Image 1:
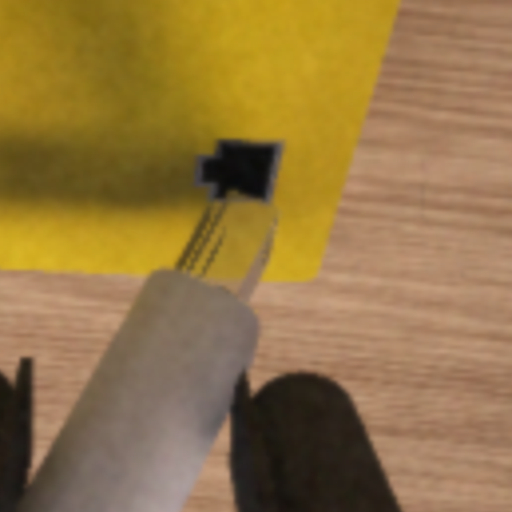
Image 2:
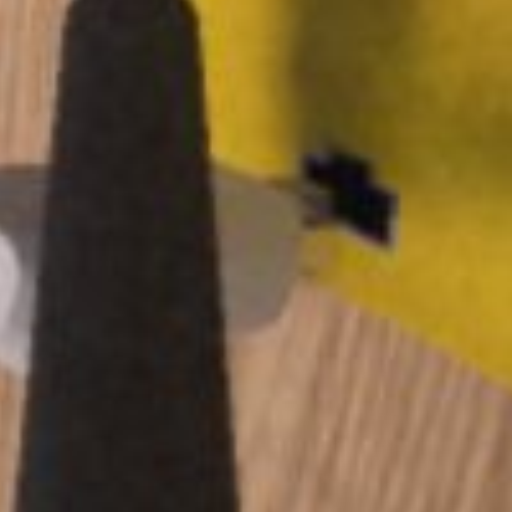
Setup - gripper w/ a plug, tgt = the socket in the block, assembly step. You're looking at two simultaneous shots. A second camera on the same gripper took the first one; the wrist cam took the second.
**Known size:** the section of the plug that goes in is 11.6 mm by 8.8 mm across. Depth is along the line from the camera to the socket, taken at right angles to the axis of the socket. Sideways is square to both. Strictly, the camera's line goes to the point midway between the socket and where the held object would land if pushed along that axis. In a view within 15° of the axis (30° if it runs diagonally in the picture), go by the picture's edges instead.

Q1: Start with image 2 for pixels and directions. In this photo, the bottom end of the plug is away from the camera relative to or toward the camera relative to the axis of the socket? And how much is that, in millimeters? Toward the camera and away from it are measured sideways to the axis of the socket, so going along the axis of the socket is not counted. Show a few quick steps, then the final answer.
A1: Image 2: tip at [301, 231], socket at [345, 200]
Image 1: tip at [251, 223], socket at [244, 172]
Let g be the gap along the axis, d the offset away from image 2's camera, and s the offset downward in image 2
s ≈ -0.6 mm
In image 2 it looks 6.1 mm out along the axis: 0.71 g + 0.71 d = 6.1
In image 1 it looks 0.5 mm across the axis (right is positive): 0.74 d + 0.67 s = 0.5
Solving: g = 7.4 mm, d = 1.2 mm
=> Away, 1.2 mm

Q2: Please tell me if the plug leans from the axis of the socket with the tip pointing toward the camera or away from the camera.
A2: Away
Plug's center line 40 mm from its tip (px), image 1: [109, 493]
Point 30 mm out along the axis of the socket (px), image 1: [256, 379]
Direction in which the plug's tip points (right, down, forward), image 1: [0.49, -0.70, 0.52]
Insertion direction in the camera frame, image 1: [0.08, -0.77, 0.63]
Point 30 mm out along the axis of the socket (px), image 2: [186, 338]
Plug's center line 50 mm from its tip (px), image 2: [7, 269]
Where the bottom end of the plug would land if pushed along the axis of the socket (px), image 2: [337, 200]
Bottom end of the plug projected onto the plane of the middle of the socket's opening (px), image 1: [248, 177]
